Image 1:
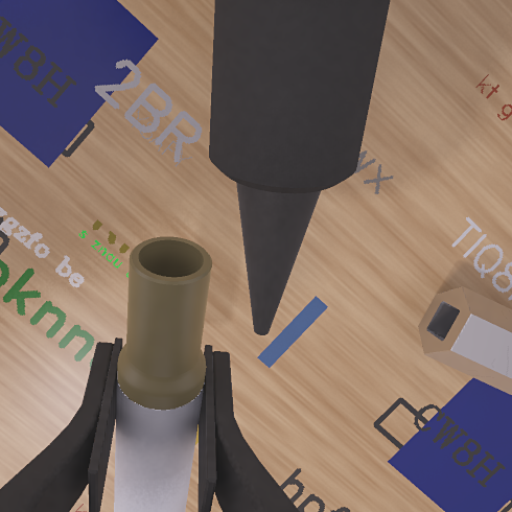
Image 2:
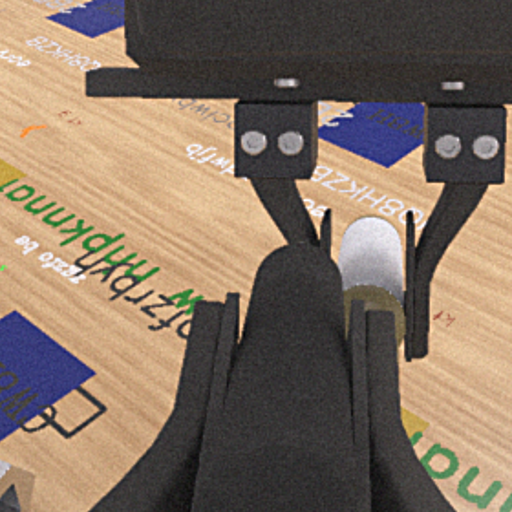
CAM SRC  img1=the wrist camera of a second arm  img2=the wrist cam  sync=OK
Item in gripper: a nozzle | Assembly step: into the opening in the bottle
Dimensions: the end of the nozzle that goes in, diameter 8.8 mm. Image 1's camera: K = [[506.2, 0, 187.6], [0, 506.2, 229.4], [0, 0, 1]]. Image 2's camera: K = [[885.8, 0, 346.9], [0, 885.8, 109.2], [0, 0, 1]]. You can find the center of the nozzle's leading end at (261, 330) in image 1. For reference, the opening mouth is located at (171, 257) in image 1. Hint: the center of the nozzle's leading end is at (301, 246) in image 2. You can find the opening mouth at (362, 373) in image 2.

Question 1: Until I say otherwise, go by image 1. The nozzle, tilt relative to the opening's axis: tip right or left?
right

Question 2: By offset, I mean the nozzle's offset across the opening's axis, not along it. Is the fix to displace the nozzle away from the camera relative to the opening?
Yes
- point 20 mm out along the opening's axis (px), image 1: (180, 148)
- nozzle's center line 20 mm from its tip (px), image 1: (280, 170)
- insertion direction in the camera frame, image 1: [-0.09, 0.85, 0.52]
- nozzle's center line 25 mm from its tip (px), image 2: (297, 293)
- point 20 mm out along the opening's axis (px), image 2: (359, 422)
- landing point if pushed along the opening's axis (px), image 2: (306, 232)
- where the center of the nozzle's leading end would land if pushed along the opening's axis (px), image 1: (248, 388)

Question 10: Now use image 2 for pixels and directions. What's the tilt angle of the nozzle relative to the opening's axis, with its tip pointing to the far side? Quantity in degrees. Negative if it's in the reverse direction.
0
